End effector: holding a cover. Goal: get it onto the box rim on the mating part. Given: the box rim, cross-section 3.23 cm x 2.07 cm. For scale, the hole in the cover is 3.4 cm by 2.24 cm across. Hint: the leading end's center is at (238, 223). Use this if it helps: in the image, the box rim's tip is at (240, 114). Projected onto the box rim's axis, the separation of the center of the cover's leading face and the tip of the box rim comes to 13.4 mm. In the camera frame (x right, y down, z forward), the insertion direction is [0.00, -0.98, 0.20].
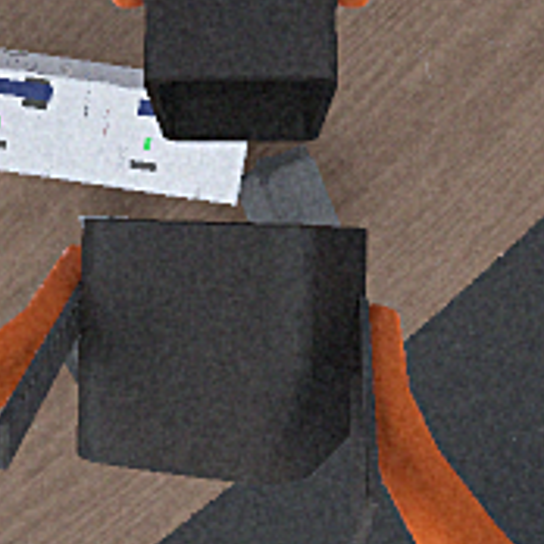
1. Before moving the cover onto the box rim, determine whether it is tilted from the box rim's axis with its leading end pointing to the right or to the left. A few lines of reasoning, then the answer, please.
Leading end at (238, 223)
20 mm back along its center line: (233, 396)
If it were straight, that would be at (238, 398)
The difference has a component of 5.8 px to the left
At about 8.77 px/mm, that's 5.8 / 8.77 = 0.7 mm
Its rear end leans asin(0.7 / 20) = 2° that way, so its leading end points to the right
Final answer: right

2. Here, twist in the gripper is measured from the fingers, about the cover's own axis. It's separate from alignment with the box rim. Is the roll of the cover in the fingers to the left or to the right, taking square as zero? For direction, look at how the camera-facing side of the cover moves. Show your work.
Across its leading end, its midline runs from (139, 220) to (346, 226)
Square in the fingers, that would run from (130, 219) to (348, 226)
So it's rolled about 17° to the left
Final answer: left

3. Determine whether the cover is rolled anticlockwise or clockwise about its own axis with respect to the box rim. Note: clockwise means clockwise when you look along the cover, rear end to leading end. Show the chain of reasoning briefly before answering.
Across its leading end, its midline runs from (139, 220) to (346, 226)
Matched to the box rim, that would run from (130, 219) to (347, 226)
So it's rolled about 18° anticlockwise
Final answer: anticlockwise

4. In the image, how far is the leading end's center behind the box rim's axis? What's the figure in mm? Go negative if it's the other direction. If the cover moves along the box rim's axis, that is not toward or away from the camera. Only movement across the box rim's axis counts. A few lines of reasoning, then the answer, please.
Leading end at (238, 223), box rim at (240, 114)
Gap along the axis ≈ 13.4 mm
Pushed straight on, it lands at (238, 109)
Its miss has a component of 4.3 px toward the viewer
Scale that way ≈ 2.05 px/mm
Offset = 4.3 / 2.05 = 2.1 mm
Final answer: -2.1

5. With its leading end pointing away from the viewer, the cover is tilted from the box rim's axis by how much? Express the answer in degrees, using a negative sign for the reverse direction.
-7
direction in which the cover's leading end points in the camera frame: [0.03, -1.00, 0.08]
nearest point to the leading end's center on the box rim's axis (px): (240, 225)
